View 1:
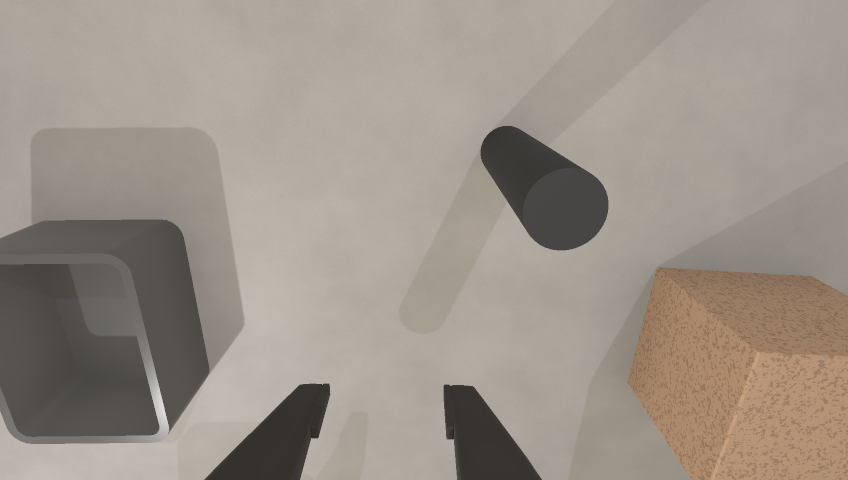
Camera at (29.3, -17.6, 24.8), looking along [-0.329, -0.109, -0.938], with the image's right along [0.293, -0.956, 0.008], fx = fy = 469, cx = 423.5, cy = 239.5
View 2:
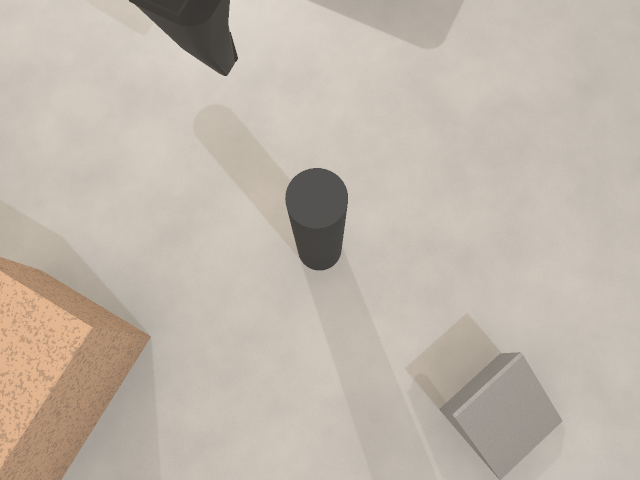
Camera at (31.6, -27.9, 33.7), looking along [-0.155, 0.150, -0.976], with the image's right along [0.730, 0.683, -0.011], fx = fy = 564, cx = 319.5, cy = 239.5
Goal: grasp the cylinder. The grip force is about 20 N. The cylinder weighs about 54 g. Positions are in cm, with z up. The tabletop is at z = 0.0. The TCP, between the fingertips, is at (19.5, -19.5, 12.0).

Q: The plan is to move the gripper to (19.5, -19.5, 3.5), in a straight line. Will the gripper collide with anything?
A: No
